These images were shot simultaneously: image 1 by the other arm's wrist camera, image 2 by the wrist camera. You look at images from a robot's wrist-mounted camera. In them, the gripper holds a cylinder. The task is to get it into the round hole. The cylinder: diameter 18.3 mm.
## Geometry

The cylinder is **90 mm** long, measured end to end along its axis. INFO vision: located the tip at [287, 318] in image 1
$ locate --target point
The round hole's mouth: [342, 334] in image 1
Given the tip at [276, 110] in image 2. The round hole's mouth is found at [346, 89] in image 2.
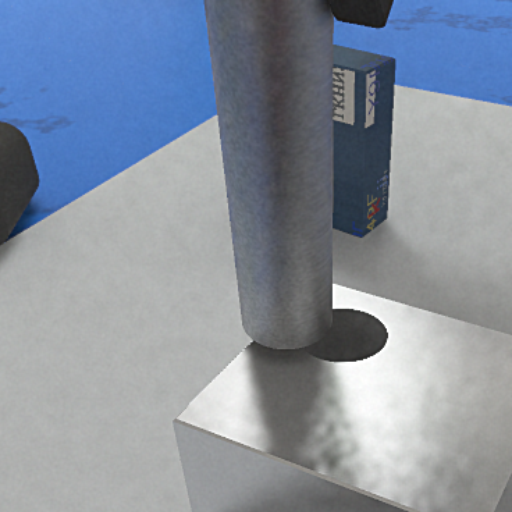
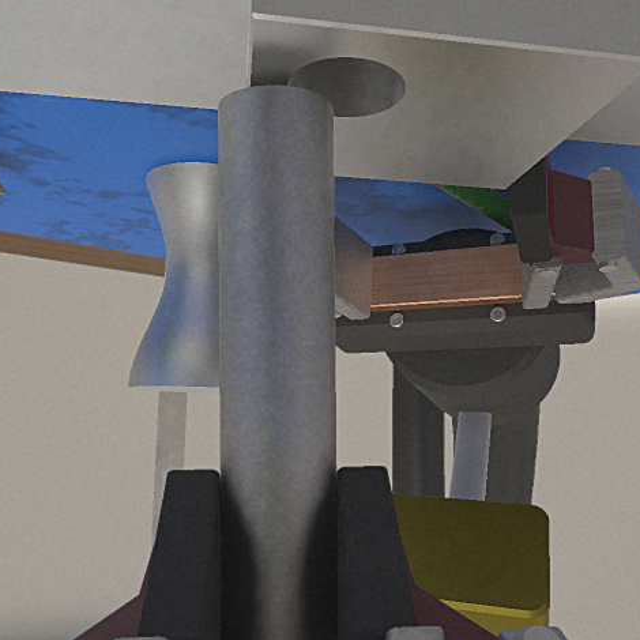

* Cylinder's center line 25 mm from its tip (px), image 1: [281, 209]
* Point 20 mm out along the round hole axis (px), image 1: [343, 246]
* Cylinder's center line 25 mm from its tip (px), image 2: [277, 265]
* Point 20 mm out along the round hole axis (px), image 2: [343, 213]
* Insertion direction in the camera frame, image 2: [0.02, -0.99, 0.10]
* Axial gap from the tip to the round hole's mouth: 2.6 mm
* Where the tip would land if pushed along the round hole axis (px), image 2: [276, 94]
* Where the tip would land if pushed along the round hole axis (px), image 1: [287, 329]

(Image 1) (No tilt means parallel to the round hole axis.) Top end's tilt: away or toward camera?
toward

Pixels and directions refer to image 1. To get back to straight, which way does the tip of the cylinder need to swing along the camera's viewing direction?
Toward the camera

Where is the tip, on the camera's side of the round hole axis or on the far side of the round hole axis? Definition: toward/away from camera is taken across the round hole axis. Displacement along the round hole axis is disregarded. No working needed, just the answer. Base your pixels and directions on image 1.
Far side

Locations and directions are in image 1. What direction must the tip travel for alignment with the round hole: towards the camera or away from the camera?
Towards
